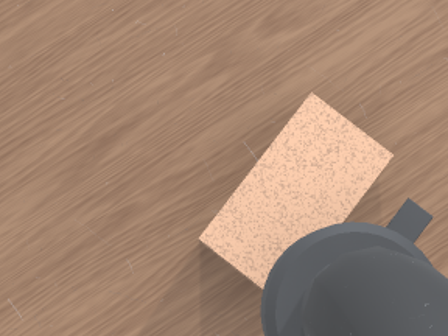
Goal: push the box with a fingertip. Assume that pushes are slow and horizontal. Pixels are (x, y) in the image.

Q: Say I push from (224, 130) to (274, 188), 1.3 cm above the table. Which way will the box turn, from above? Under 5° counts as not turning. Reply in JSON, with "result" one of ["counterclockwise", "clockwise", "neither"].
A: {"result": "neither"}
